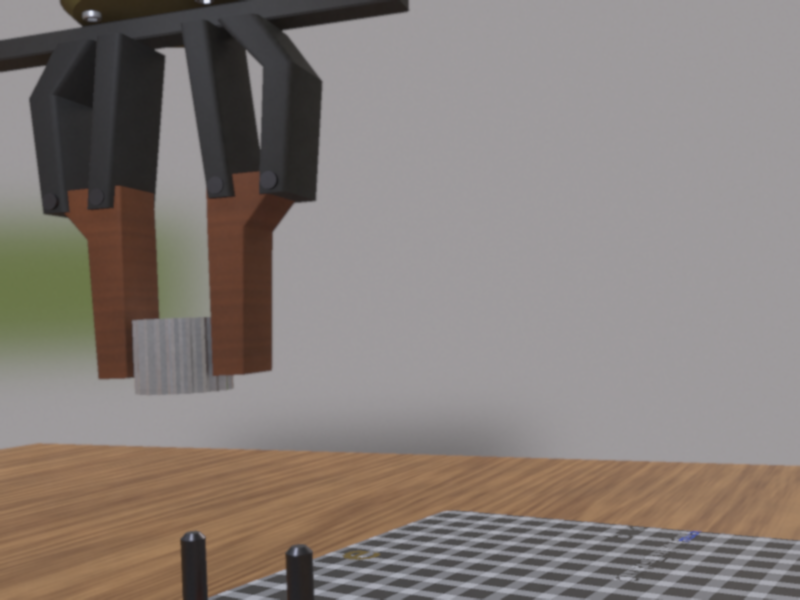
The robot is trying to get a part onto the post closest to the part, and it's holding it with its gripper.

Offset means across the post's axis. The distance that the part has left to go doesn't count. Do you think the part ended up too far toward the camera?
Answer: No

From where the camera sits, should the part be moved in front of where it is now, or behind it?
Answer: in front
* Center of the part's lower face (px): x=184, y=391
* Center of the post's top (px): x=192, y=532
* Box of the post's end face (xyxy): [185, 530, 199, 533]
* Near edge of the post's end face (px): x=192, y=533
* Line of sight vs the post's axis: 78°
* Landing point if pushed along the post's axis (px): x=190, y=530
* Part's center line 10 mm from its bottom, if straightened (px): x=183, y=354
